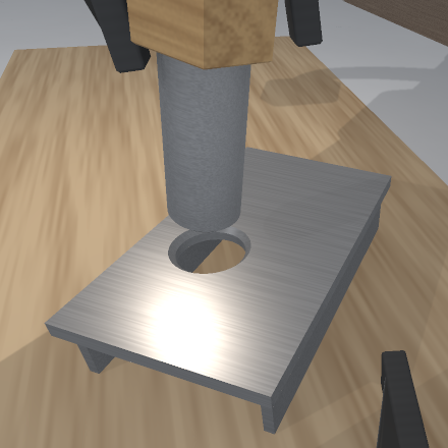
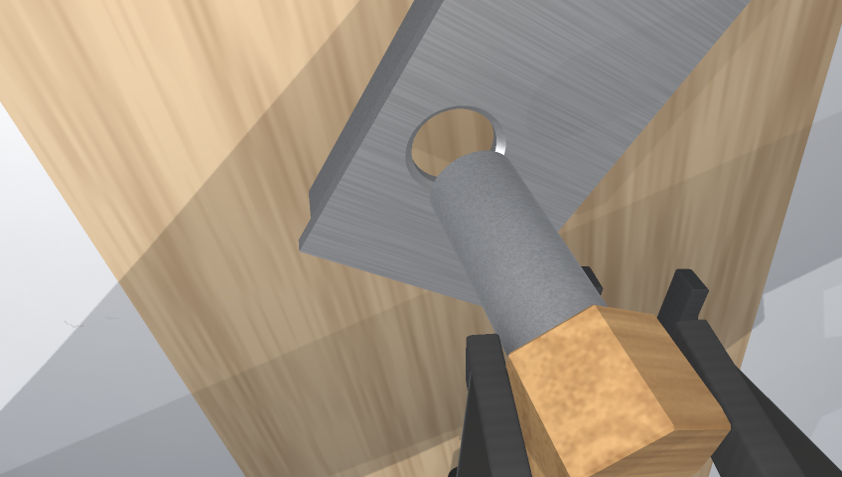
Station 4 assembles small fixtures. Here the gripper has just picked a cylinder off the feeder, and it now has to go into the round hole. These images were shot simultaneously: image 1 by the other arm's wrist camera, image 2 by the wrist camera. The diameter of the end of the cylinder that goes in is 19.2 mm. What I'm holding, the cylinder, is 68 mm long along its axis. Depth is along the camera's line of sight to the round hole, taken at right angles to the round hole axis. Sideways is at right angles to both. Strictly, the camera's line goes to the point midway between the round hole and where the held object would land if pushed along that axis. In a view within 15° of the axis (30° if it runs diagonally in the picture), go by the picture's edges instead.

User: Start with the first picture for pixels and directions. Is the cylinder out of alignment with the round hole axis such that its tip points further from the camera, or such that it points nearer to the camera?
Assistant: further
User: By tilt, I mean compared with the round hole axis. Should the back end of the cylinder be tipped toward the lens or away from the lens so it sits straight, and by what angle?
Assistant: Away from the lens, 7.7°
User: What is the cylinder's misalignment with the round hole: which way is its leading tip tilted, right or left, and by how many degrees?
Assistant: Left, 7.8 degrees
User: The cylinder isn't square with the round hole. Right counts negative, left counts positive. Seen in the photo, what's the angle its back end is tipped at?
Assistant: -7.8°
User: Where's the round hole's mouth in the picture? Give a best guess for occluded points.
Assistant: (210, 247)
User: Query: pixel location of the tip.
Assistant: (204, 214)
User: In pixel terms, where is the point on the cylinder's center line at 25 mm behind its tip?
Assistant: (204, 132)
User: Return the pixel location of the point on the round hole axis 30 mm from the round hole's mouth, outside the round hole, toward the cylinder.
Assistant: (192, 151)
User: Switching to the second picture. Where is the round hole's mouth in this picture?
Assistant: (456, 151)
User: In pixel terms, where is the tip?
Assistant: (468, 180)
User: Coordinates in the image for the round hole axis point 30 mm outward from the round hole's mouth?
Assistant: (490, 234)
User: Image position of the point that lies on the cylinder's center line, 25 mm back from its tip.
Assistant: (518, 265)
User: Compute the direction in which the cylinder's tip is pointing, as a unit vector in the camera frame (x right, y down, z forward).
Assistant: [-0.32, -0.69, 0.65]
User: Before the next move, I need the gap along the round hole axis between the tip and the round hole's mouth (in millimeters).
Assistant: 12
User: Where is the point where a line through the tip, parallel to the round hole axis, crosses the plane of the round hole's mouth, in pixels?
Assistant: (456, 152)
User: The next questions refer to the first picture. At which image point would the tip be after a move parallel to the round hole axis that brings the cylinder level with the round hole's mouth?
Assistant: (210, 247)
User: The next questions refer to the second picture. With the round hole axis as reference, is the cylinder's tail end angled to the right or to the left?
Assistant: right
